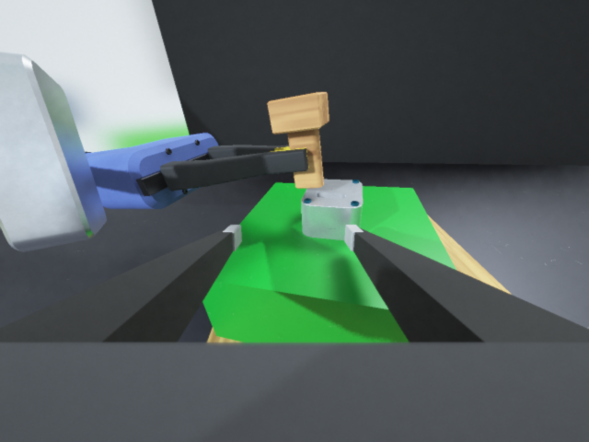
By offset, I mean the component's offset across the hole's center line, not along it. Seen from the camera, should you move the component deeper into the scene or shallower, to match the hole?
Shallower
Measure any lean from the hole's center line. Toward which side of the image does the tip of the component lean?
Right
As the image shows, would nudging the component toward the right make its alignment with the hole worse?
No
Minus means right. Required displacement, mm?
-15.9 mm
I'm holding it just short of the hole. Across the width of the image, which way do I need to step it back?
To the right.
